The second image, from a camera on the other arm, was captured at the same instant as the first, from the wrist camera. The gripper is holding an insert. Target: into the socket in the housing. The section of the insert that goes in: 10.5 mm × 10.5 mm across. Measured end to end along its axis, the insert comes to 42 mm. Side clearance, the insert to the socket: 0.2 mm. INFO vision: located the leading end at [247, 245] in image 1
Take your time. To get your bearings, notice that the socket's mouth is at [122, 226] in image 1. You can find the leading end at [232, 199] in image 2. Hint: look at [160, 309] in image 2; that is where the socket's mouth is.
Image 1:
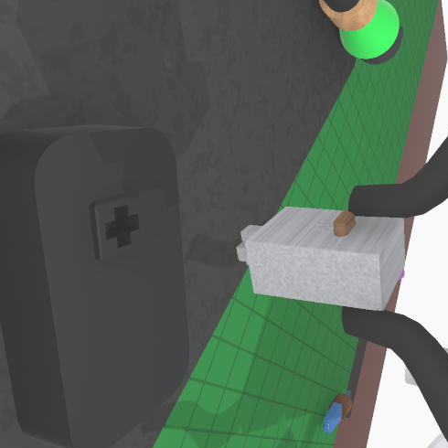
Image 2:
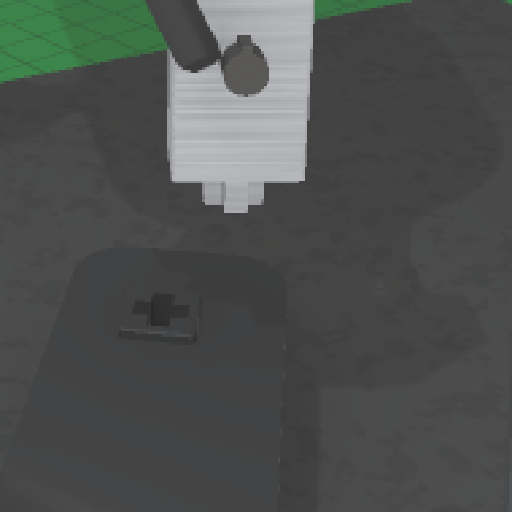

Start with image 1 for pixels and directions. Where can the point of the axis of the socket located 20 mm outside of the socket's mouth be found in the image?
[185, 235]
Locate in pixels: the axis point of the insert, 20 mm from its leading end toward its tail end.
[313, 252]
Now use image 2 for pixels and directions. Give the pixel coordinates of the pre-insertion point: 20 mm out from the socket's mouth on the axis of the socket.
[160, 220]
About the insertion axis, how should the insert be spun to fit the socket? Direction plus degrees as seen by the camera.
CW 10°
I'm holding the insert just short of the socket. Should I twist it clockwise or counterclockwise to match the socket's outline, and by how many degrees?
Clockwise, 10 degrees.
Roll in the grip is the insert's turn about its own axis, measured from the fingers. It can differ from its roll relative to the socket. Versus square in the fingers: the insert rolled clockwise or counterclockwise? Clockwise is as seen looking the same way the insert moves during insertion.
counterclockwise
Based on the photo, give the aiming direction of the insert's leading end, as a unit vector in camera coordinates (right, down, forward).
[0.02, 0.94, 0.33]
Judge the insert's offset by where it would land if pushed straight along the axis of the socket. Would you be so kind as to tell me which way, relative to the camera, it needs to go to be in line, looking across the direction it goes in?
Away from the camera
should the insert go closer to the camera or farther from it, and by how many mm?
farther from the camera, 7 mm
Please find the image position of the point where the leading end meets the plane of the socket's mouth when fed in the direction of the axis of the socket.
[229, 333]
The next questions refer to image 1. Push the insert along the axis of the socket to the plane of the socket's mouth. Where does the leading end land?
[162, 232]
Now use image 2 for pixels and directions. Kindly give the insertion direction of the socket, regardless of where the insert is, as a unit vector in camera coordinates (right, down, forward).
[0.03, 0.93, 0.36]
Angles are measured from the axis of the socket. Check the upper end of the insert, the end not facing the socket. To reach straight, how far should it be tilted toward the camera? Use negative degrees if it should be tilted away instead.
2°
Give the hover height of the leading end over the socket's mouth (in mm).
29 mm
